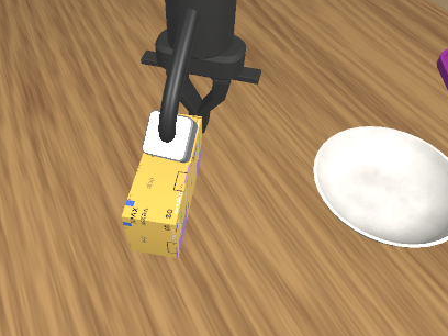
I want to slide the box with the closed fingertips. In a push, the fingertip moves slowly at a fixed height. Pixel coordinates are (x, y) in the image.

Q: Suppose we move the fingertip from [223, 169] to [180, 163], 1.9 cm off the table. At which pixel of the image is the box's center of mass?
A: [167, 181]

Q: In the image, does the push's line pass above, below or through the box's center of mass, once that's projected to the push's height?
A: Above it

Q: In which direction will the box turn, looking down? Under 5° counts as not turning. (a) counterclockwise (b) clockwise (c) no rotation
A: a
